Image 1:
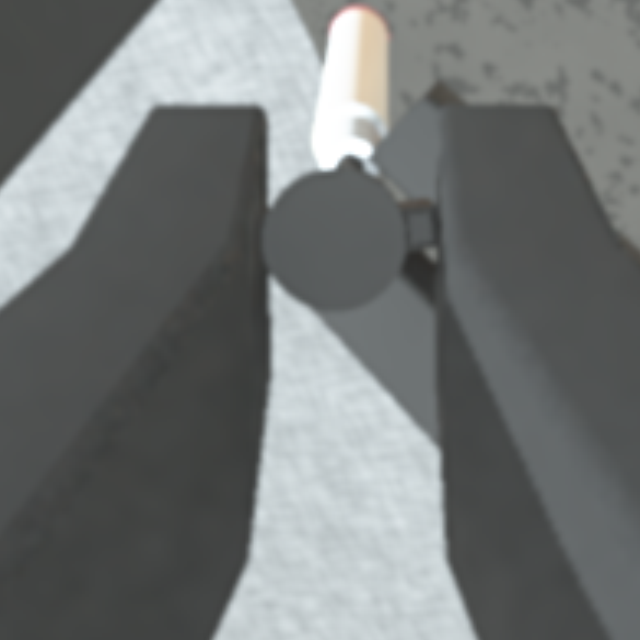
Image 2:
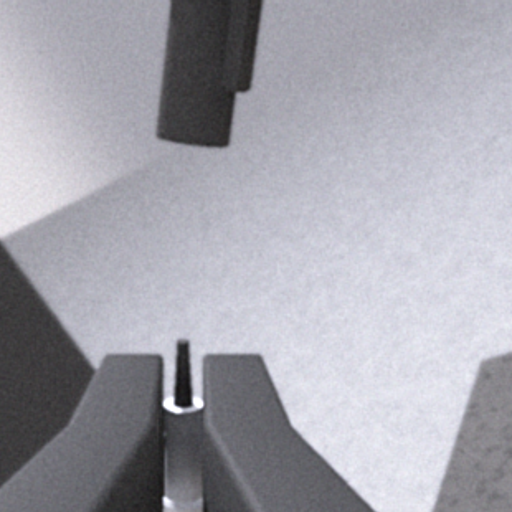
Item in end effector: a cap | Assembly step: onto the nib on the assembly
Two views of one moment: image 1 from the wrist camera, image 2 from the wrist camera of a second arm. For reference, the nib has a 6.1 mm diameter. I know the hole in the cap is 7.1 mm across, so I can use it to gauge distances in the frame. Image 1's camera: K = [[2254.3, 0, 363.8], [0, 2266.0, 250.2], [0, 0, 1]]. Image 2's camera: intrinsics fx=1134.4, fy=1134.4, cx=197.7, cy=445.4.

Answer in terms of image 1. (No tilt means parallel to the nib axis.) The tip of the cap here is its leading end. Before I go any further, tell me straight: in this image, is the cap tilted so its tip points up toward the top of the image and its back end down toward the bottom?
No
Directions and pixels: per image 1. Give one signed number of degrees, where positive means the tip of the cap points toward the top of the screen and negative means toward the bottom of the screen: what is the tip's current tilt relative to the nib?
-10
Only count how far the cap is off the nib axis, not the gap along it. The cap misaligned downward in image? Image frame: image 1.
No
